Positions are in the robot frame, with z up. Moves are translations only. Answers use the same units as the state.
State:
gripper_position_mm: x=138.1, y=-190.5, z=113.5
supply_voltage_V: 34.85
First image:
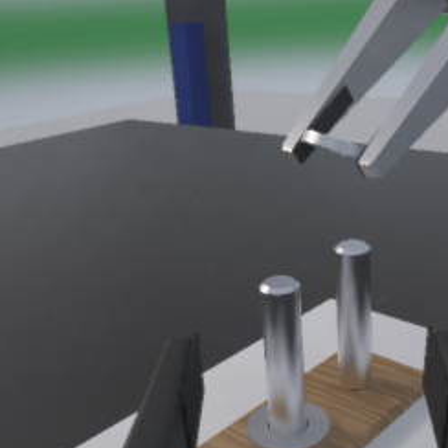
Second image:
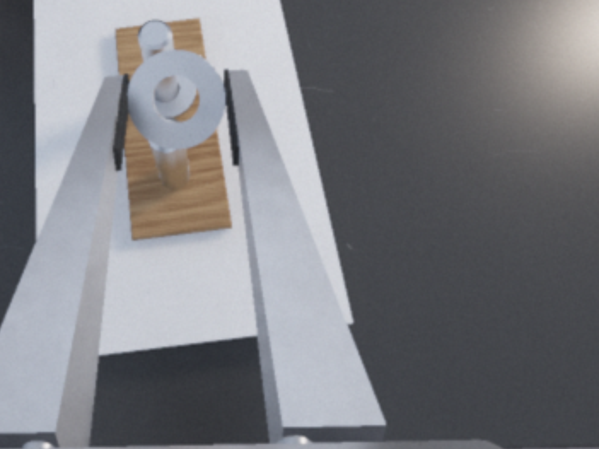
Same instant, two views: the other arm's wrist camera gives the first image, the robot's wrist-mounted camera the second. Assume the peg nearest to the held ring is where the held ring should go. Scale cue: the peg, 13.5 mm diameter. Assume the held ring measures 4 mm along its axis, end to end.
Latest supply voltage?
34.85 V
